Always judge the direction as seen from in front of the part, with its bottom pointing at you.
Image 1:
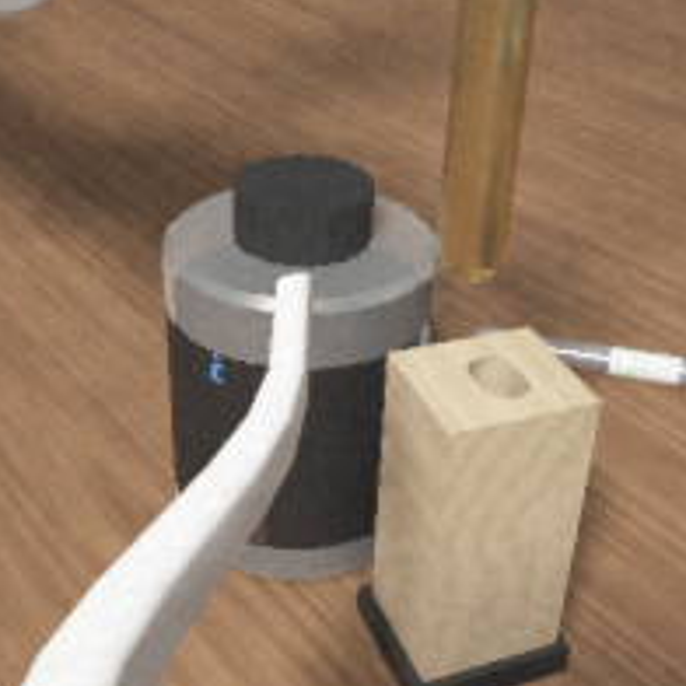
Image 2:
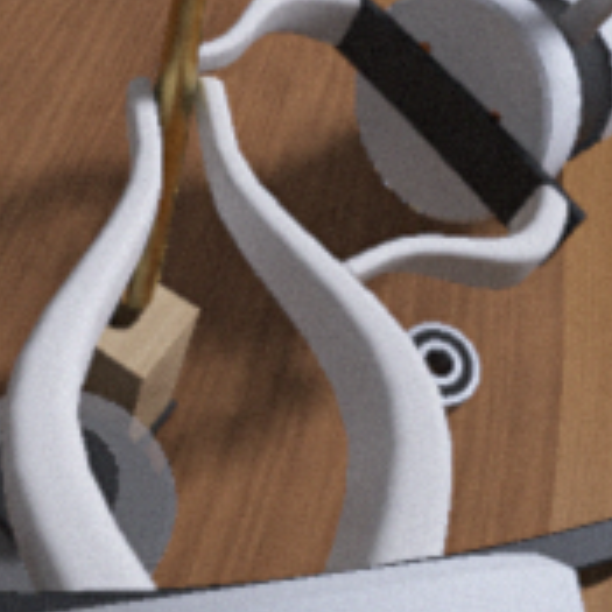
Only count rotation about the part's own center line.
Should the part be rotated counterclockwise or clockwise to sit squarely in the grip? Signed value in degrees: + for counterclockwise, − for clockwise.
-13

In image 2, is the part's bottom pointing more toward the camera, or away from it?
away
